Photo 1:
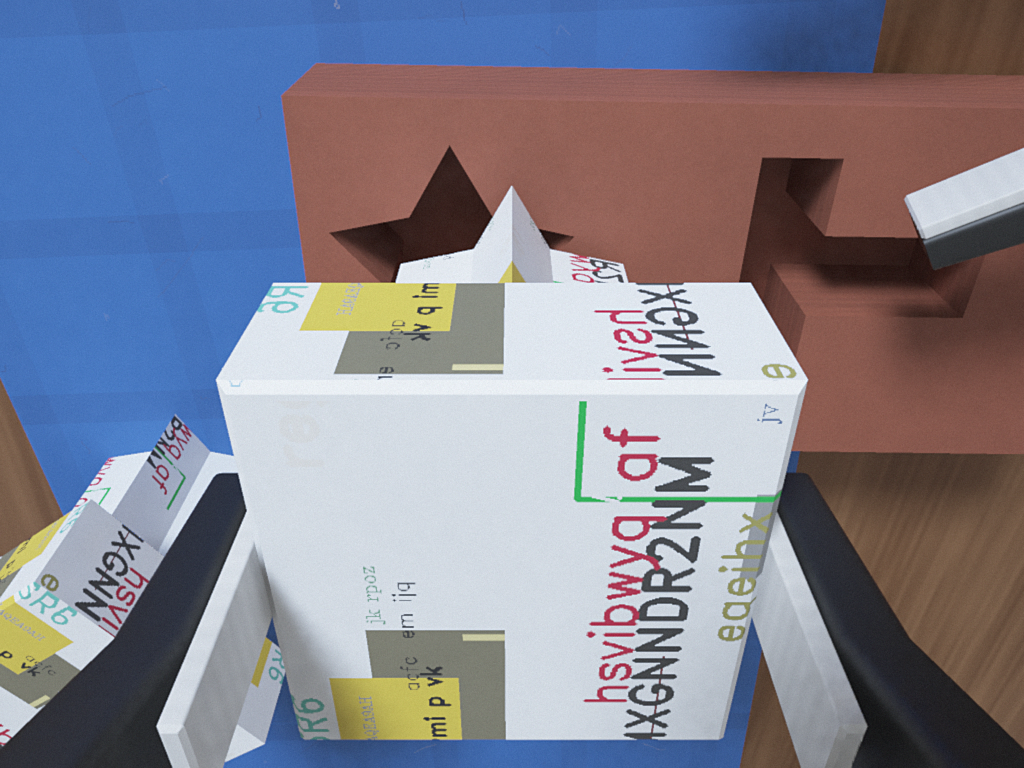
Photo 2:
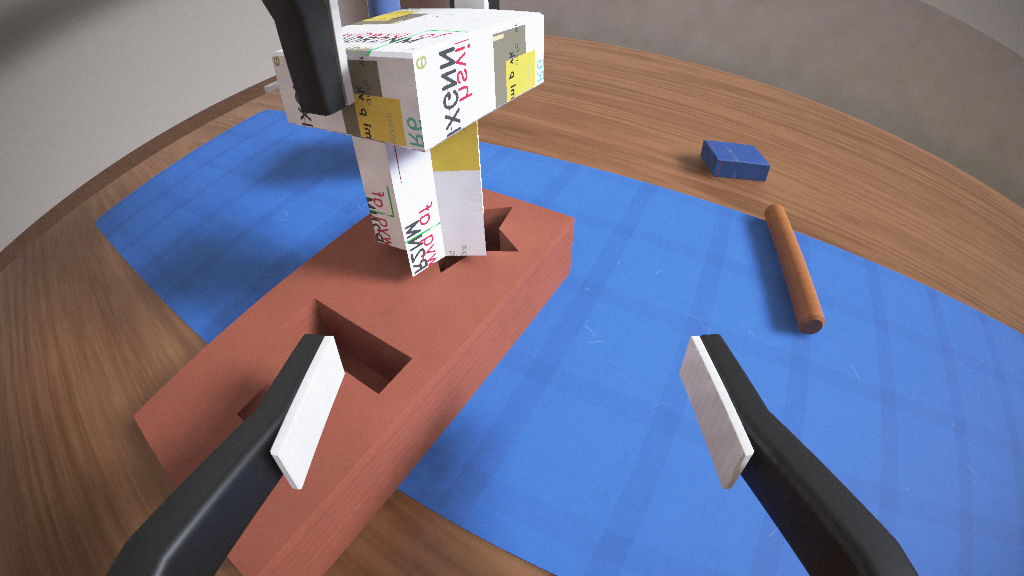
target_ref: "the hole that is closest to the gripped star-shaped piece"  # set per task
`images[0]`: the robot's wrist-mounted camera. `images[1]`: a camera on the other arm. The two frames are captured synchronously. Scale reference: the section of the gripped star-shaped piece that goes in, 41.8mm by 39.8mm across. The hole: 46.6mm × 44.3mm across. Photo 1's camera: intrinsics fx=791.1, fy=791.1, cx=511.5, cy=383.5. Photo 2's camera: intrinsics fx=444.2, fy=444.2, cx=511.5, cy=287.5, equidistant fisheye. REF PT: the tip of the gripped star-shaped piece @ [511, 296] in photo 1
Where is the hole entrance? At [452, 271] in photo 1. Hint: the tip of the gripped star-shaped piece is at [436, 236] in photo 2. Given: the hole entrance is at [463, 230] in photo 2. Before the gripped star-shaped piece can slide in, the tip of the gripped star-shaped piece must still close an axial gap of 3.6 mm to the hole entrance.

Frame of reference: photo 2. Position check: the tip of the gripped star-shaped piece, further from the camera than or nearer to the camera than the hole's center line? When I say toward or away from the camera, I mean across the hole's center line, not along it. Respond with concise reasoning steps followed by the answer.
Photo 2: tip at [436, 236], hole at [463, 230]
Photo 1: tip at [511, 296], hole at [452, 271]
Let g be the gap along the axis, d the offset away from photo 2's camera, and s the offset to the right in photo 2
s ≈ -10.4 mm
In photo 2 it looks -0.9 mm out along the axis: 0.81 g + 0.59 d + 0.02 s = -0.9
In photo 1 it looks 12.0 mm across the axis (right is positive): -0.61 d - 0.79 s = 12.0
Solving: g = 3.7 mm, d = -6.2 mm
Answer: Nearer
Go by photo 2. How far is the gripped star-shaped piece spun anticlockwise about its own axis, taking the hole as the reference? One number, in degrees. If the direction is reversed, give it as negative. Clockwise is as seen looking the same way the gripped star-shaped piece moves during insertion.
1
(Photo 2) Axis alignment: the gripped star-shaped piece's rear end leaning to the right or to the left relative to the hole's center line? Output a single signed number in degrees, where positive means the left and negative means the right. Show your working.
Tip at [436, 236]
50 mm back along its center line: [416, 106]
If it were straight, that would be at [416, 106]
The difference has a component of 0.0 px to the right
At about 3.32 px/mm, that's 0.0 / 3.32 = 0.0 mm
Its rear end leans asin(0.0 / 50) = 0° that way
Answer: 0
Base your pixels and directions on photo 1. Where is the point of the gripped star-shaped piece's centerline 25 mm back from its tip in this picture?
[511, 363]
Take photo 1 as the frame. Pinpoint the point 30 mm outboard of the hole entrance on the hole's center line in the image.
[441, 348]
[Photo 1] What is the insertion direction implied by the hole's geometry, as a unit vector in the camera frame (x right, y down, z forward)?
[0.00, -0.54, 0.84]
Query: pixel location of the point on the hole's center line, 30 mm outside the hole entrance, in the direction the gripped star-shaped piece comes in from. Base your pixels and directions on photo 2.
[456, 160]
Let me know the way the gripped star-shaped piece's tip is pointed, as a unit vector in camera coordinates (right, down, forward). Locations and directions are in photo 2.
[0.02, 0.72, 0.70]
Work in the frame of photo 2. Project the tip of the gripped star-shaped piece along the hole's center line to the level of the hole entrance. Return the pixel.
[437, 244]
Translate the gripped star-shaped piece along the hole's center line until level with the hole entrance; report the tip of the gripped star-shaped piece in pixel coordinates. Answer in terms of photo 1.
[511, 288]
